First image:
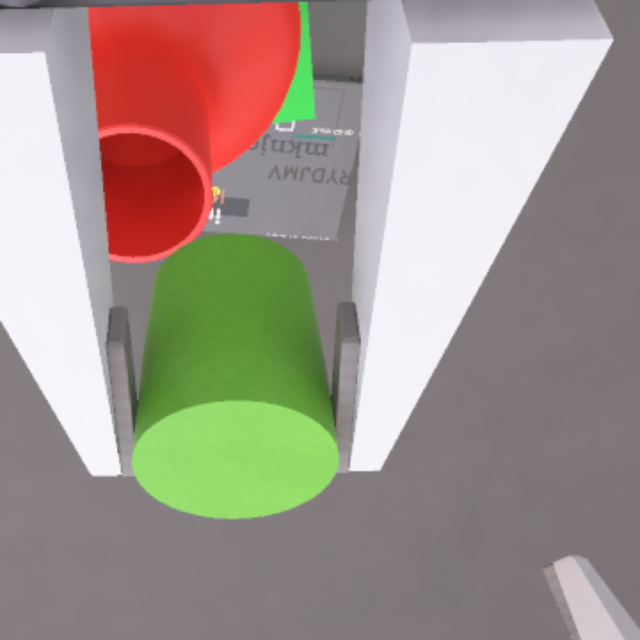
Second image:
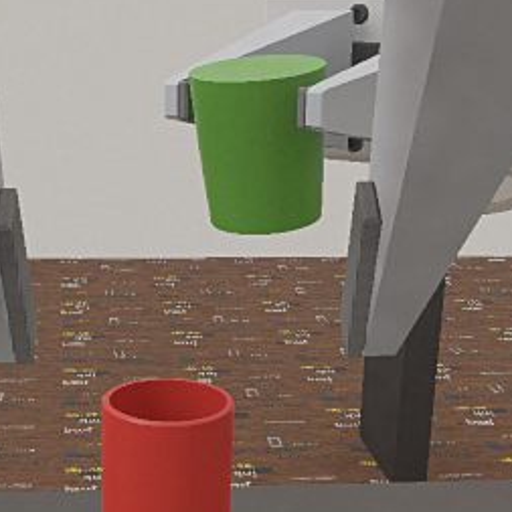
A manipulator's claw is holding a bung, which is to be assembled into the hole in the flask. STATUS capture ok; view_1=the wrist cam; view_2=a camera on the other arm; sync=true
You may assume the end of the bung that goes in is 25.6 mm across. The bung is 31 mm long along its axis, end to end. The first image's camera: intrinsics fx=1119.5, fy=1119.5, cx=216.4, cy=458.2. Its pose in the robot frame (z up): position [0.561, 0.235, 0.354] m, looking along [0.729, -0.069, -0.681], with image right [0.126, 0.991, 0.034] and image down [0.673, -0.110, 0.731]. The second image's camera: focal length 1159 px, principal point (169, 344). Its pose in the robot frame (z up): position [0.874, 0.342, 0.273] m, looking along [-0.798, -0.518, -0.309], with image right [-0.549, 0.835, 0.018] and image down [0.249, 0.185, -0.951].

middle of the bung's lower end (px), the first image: (231, 291)
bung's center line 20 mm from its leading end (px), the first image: (233, 398)
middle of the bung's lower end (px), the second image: (266, 217)
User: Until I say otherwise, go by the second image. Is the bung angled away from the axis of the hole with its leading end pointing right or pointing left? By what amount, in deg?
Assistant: right, 6 degrees
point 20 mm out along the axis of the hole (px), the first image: (129, 266)
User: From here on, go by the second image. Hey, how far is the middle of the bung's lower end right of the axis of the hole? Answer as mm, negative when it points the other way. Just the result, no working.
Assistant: 19.7
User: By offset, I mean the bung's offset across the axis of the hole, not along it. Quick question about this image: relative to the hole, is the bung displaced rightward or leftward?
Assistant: It's displaced rightward.
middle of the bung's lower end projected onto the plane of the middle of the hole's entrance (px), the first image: (221, 139)
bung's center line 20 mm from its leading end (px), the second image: (260, 122)
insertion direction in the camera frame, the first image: [-0.03, -0.73, 0.68]
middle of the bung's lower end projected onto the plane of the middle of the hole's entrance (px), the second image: (257, 403)
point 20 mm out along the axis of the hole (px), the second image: (169, 312)
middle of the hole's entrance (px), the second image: (168, 399)
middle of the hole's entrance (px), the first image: (131, 198)
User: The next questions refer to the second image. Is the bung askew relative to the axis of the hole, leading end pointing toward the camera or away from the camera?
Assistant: away
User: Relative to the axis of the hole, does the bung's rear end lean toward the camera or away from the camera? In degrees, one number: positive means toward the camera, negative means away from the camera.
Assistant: 6
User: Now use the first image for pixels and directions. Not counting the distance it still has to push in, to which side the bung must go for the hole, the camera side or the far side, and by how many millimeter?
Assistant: To the far side, 11.7 mm.
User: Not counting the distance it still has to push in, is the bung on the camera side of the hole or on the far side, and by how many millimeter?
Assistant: On the camera side, 11.7 mm.
